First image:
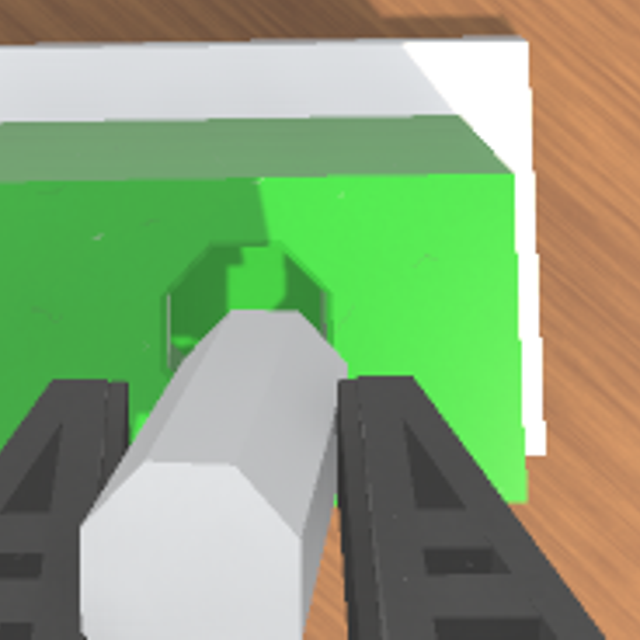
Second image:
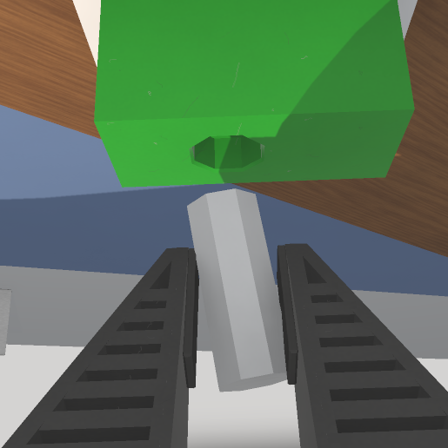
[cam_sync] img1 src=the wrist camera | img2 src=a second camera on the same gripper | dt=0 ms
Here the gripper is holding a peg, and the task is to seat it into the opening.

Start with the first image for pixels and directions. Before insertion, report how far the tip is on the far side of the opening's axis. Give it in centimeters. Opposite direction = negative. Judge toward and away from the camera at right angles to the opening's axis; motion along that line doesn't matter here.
0.20
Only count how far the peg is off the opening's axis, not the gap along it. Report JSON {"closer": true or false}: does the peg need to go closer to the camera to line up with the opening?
{"closer": true}
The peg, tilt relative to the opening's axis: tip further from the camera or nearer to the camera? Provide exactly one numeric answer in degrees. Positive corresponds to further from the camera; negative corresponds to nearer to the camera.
1
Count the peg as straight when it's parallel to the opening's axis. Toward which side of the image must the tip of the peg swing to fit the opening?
Left
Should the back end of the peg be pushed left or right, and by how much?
Right, 9°
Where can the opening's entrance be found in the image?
(246, 331)
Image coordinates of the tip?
(265, 398)
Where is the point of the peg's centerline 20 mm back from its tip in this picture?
(232, 480)
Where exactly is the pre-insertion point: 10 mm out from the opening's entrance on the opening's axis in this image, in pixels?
(248, 362)
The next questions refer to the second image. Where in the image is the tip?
(221, 205)
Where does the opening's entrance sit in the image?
(227, 154)
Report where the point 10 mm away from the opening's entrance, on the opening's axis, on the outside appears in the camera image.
(228, 194)
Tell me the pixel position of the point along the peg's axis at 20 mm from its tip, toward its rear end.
(238, 292)
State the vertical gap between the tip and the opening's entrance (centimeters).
1.37 cm
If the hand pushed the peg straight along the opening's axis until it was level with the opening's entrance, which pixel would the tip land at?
(220, 150)
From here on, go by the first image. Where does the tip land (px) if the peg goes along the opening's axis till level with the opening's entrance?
(262, 353)
